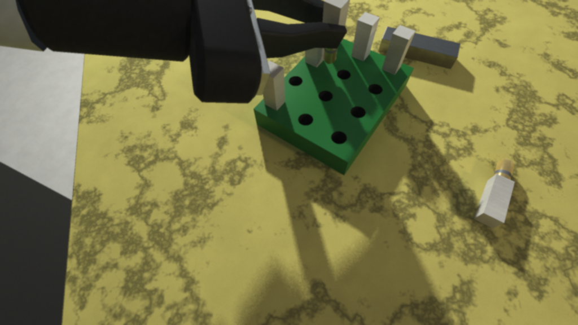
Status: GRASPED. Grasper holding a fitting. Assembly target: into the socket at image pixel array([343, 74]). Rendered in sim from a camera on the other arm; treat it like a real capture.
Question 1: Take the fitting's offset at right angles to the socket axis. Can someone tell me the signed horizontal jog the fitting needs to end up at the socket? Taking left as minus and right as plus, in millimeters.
+14.6 mm

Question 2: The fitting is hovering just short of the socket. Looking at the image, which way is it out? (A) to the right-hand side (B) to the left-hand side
B

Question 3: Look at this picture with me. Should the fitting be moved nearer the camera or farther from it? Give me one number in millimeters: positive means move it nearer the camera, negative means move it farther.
+3.4 mm

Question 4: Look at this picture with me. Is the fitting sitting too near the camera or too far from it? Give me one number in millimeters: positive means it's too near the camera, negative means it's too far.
-3.4 mm

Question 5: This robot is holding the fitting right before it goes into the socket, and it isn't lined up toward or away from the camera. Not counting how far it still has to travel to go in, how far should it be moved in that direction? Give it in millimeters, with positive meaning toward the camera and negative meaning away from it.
+3.4 mm

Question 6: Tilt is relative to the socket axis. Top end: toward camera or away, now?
toward
